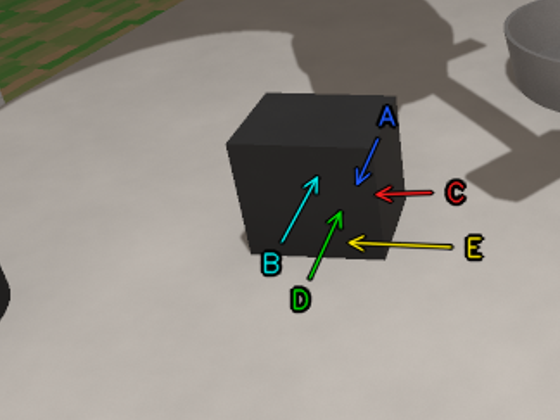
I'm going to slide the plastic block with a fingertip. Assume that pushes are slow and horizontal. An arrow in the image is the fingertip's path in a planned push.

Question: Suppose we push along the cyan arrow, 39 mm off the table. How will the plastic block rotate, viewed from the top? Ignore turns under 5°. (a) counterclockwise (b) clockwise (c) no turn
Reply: c
